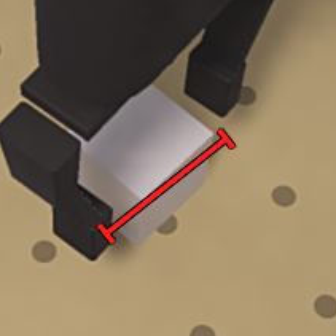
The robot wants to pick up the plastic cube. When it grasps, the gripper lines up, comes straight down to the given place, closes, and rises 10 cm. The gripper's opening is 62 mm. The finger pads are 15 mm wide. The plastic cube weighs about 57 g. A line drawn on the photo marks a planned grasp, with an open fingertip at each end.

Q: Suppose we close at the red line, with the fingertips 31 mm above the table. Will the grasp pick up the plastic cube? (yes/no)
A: yes
